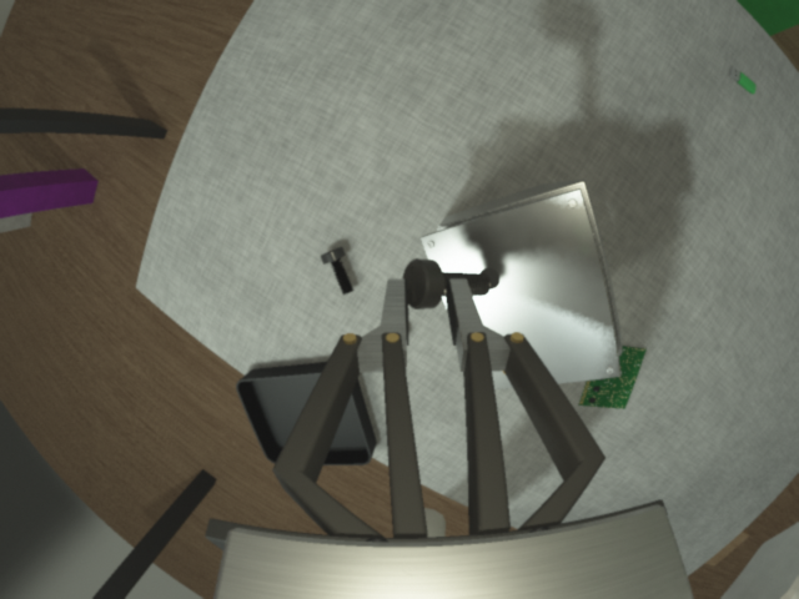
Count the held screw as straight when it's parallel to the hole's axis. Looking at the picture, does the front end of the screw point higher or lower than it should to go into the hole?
lower
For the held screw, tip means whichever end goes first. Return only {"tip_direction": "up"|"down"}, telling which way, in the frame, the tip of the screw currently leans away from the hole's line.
{"tip_direction": "down"}
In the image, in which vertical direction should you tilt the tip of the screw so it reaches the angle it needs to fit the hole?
Up
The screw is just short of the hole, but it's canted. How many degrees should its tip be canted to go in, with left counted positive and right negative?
+33°
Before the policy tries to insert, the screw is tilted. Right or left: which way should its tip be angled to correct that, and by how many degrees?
Left, 33 degrees
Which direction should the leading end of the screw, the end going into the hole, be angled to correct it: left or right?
left
